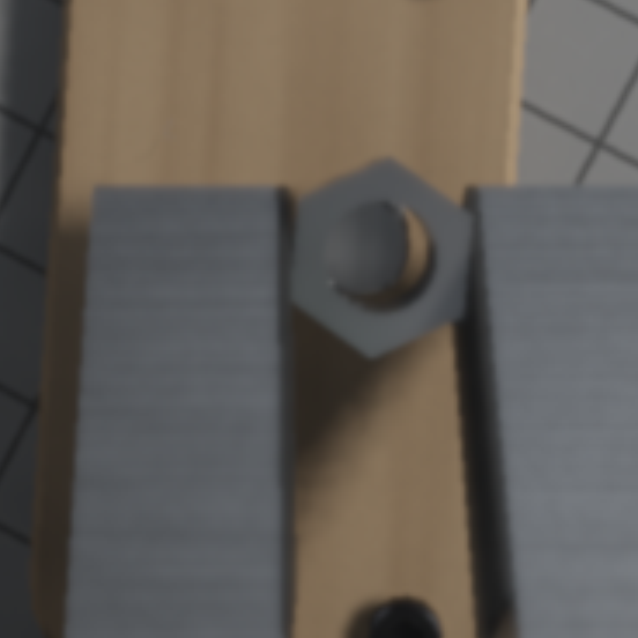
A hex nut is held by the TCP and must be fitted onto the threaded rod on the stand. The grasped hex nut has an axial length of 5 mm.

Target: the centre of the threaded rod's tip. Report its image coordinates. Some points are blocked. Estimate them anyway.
(359, 245)

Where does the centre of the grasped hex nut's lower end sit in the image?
(373, 249)

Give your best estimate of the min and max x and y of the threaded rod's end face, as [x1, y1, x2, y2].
[310, 196, 409, 294]

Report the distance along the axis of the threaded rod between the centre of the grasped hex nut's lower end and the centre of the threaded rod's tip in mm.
Can't tell exactly when looking along the axis: about 0 to 4 mm. A side view would help.

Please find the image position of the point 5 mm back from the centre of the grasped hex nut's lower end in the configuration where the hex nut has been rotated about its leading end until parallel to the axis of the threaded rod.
(372, 260)

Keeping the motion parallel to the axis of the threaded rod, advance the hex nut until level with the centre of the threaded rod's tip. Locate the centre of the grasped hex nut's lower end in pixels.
(373, 248)

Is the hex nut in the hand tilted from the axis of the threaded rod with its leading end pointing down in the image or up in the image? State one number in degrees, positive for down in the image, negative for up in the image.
2

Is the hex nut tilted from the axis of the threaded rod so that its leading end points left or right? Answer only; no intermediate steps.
Left
